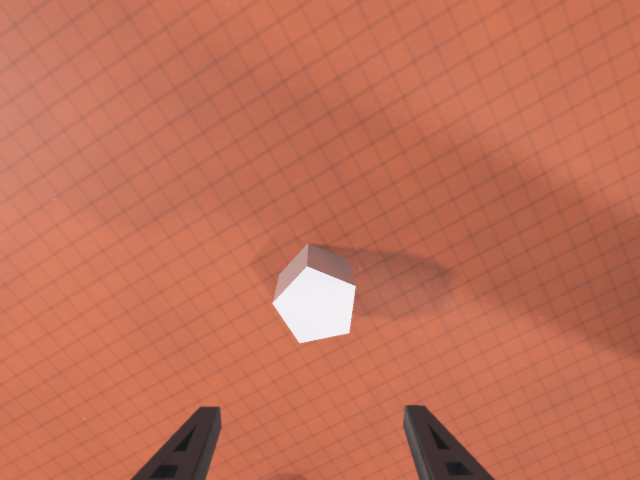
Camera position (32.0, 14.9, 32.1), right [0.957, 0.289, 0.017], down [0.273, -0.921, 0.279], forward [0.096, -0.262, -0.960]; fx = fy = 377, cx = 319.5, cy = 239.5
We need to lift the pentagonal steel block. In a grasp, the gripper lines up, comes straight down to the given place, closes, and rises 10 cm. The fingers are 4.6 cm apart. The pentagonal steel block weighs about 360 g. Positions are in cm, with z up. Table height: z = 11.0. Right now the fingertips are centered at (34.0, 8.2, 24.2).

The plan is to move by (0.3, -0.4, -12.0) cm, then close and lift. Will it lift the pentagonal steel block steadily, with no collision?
Yes.

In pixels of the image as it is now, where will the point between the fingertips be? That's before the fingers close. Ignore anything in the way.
(316, 267)

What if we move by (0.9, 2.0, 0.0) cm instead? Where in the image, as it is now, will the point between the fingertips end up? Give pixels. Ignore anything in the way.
(371, 357)

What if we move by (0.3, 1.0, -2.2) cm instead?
(330, 339)

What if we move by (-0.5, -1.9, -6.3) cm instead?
(289, 340)
